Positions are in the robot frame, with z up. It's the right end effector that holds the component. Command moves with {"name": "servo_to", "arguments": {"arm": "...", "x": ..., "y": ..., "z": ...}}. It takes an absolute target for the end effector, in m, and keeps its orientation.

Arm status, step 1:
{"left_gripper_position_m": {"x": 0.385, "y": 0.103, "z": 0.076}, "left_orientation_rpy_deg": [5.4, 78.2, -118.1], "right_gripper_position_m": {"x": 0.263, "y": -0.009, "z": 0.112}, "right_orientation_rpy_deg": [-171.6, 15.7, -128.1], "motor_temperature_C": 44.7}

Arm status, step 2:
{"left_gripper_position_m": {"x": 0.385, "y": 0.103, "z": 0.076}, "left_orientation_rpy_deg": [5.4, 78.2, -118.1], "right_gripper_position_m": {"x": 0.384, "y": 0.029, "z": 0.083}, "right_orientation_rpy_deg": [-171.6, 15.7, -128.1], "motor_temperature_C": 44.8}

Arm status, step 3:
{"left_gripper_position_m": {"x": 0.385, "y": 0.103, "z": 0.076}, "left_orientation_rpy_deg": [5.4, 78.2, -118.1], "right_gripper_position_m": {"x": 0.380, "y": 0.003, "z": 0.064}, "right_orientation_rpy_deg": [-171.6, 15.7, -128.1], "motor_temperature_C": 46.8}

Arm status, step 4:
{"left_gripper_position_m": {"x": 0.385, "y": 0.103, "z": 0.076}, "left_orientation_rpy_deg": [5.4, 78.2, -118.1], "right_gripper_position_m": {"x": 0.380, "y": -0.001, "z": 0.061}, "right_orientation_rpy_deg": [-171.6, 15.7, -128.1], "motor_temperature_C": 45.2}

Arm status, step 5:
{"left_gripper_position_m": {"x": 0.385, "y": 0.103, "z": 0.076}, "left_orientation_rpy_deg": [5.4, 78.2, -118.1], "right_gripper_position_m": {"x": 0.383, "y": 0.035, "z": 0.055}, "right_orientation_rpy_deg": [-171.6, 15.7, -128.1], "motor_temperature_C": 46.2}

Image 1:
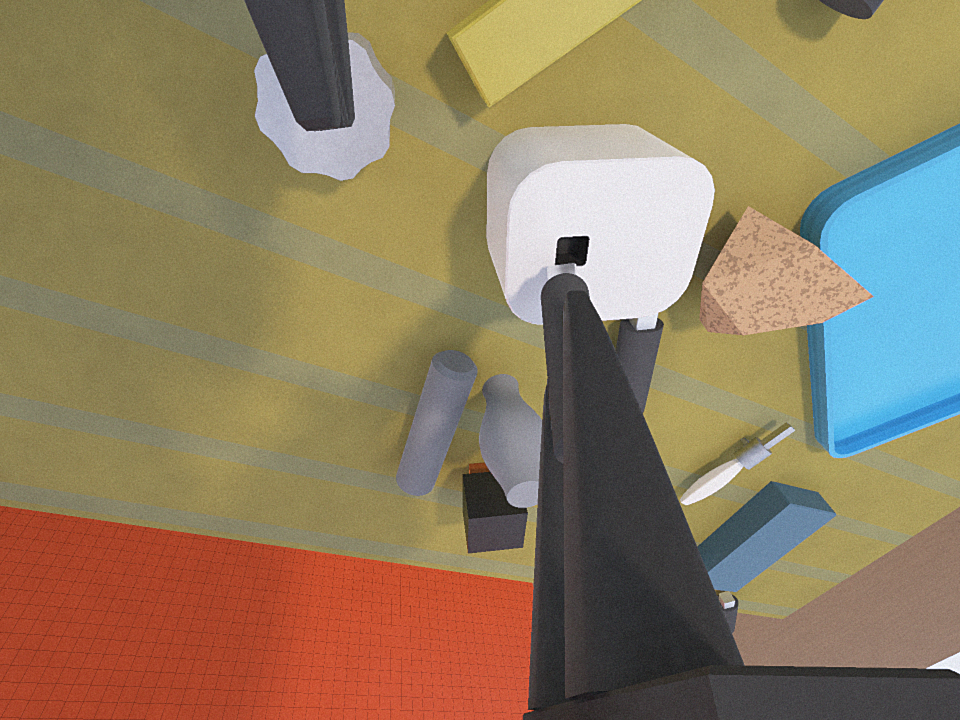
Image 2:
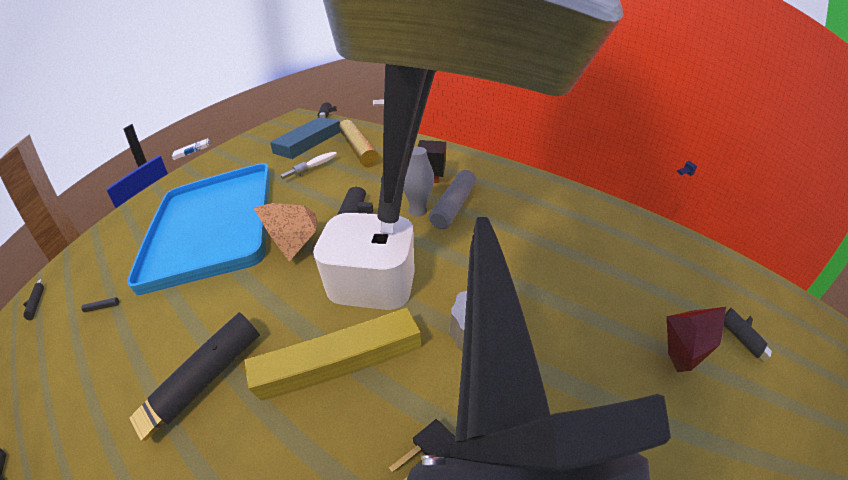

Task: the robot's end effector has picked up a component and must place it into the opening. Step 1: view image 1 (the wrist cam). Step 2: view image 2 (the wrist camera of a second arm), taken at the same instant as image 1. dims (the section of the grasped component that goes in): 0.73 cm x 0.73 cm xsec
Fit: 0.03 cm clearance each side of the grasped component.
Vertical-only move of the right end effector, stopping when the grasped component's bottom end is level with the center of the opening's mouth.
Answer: {"name": "servo_to", "arguments": {"arm": "right", "x": 0.383, "y": 0.035, "z": 0.053}}

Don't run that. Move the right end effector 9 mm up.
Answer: {"name": "servo_to", "arguments": {"arm": "right", "x": 0.383, "y": 0.035, "z": 0.064}}
